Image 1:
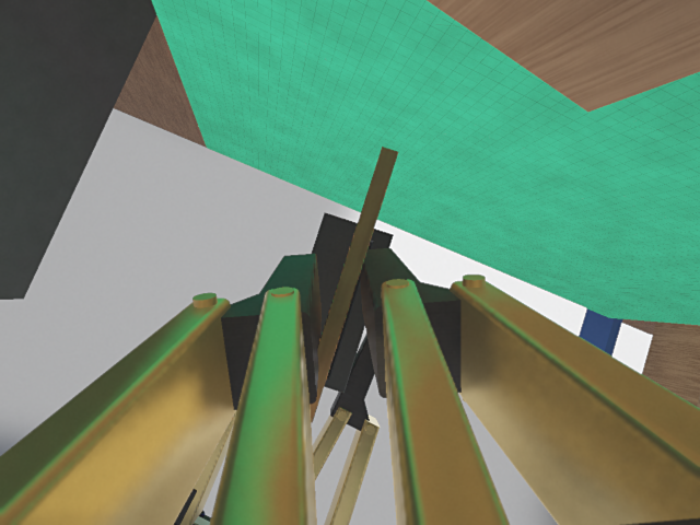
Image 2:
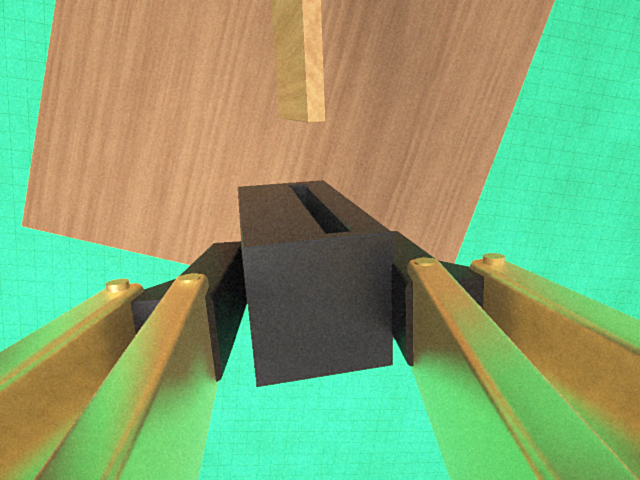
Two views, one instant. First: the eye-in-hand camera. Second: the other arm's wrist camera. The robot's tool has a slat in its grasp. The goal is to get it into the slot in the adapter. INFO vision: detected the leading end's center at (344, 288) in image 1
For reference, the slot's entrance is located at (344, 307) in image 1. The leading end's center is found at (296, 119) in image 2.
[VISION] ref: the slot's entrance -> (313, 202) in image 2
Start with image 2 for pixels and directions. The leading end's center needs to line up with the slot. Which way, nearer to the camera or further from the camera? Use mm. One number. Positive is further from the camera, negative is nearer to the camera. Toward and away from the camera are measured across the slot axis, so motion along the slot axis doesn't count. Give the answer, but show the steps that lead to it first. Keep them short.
Leading end at (296, 119), slot at (313, 202)
Gap along the axis ≈ 25.3 mm
Pushed straight in, it lands at (301, 198)
Its miss has a component of 4.8 px further from the camera
Scale that way ≈ 0.65 px/mm
Offset = 4.8 / 0.65 = 7.4 mm
=> -7.4
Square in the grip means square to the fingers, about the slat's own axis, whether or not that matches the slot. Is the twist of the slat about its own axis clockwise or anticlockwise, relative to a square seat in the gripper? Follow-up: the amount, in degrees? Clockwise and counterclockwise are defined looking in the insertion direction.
22 degrees clockwise
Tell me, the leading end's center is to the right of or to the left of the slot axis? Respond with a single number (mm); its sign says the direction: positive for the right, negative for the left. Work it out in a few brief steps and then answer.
Leading end at (296, 119), slot at (313, 202)
Gap along the axis ≈ 25.3 mm
Pushed straight in, it lands at (301, 198)
Its miss has a component of 12.2 px to the left
Scale that way ≈ 3.06 px/mm
Offset = 12.2 / 3.06 = 4.0 mm
=> -4.0
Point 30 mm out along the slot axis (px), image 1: (345, 308)
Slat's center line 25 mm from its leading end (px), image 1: (345, 287)
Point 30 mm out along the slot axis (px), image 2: (309, 103)
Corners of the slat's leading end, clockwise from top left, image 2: (279, 118), (289, 117), (325, 121), (308, 122)
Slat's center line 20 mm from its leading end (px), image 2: (292, 50)
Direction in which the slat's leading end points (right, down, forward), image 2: [0.04, 0.95, 0.30]
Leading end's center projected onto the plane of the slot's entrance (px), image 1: (344, 289)
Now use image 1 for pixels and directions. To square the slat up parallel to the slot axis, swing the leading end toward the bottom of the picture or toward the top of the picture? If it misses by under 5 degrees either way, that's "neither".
neither
